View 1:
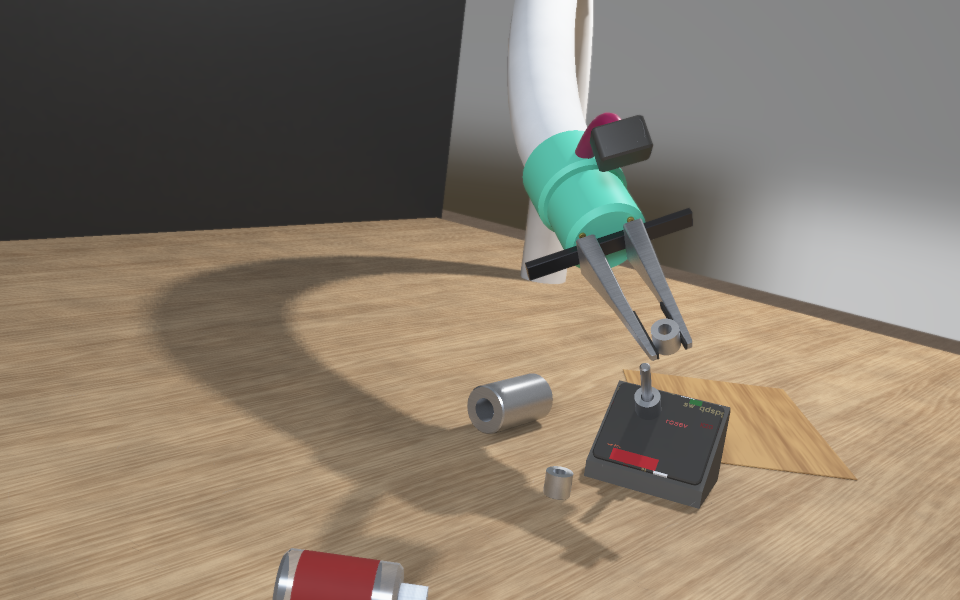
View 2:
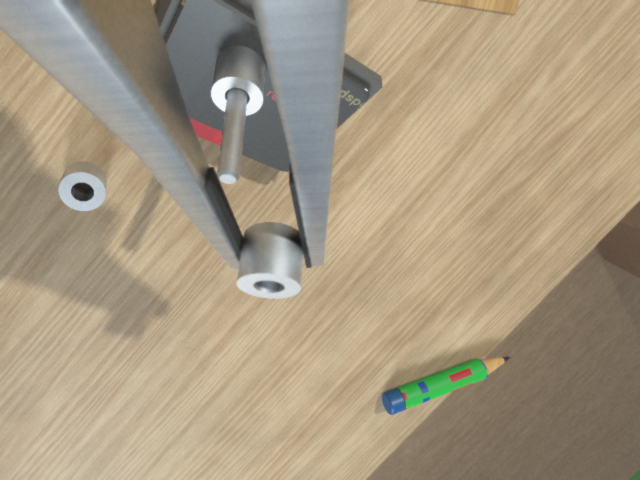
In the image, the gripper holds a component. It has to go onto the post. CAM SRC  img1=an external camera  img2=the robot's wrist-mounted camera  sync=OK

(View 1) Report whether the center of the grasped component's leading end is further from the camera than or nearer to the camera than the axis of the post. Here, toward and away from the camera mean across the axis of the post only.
further
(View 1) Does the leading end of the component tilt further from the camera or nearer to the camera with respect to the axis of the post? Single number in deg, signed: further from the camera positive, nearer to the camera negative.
-1
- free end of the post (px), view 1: (644, 366)
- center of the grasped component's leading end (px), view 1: (667, 344)
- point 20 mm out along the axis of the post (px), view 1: (643, 346)
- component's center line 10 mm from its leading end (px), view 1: (665, 334)
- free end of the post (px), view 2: (227, 179)
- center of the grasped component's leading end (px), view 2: (274, 237)
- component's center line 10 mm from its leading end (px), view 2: (270, 270)
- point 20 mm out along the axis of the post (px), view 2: (220, 239)
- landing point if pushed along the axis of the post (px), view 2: (276, 183)
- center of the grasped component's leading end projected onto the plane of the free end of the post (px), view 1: (667, 362)
